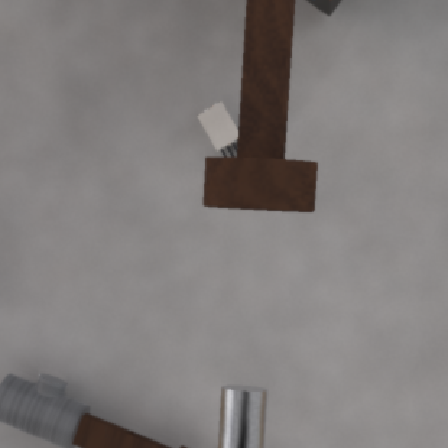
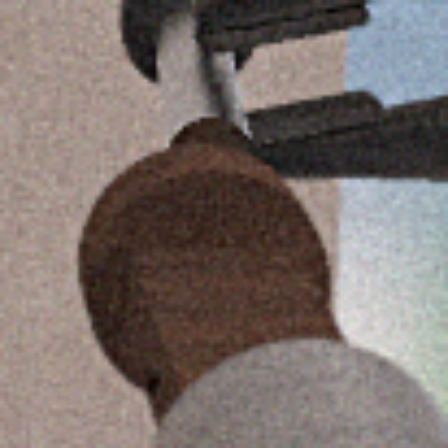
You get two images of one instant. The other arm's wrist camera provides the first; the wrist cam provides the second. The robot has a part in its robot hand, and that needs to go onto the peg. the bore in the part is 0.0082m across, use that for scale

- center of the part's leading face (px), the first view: (258, 209)
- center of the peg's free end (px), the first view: (244, 388)
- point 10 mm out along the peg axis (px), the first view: (248, 329)
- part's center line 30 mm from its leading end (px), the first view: (270, 26)
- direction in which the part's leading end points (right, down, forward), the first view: [-0.05, 0.99, 0.16]
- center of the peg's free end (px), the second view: (210, 159)
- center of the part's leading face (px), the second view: (195, 258)
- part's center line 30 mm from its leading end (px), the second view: (252, 386)
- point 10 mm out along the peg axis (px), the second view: (215, 190)
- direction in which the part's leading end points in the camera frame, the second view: [-0.13, -0.18, 0.98]
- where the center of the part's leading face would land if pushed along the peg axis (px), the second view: (183, 155)
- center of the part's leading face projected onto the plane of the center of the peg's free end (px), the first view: (247, 386)
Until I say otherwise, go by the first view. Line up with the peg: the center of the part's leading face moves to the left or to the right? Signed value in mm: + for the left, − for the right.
0.5
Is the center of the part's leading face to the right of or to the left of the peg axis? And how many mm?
right, 0.5 mm
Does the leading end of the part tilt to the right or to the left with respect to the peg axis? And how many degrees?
0°
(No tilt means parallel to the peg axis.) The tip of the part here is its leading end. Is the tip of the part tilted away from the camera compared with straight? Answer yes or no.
yes
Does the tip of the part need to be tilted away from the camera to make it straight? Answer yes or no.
no
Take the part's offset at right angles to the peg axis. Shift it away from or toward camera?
Toward
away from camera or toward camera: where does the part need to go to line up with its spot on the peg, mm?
toward camera, 2.5 mm
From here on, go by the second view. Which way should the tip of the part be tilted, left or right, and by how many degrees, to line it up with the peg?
Right, 6 degrees
